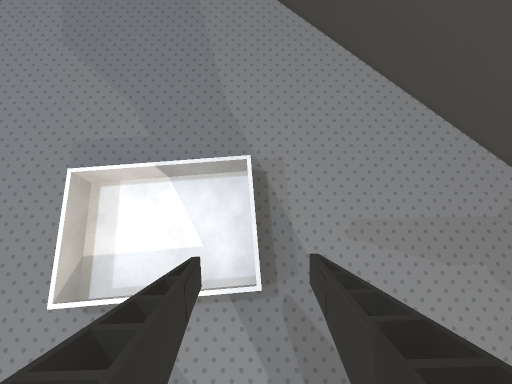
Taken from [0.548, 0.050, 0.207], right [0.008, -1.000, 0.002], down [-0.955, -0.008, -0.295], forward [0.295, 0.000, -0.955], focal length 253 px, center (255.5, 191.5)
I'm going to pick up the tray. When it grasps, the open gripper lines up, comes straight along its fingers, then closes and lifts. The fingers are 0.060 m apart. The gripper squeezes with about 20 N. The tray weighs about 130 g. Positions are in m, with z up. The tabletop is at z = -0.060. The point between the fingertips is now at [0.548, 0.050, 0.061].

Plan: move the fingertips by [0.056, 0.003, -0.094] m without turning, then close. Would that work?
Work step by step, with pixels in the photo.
Open fingertips: [221, 210] and [283, 209]
Their height above the table: 0.027 m
Way in: clear.
The fingers overlap it by 0.013 m from their tips.
Width at the pads: 0.004 m
Once gripped, the pads press on it head-on.
Weight: about 130 g
Center of mass: [166, 229]
The pads can hold that.
Answer: Yes.
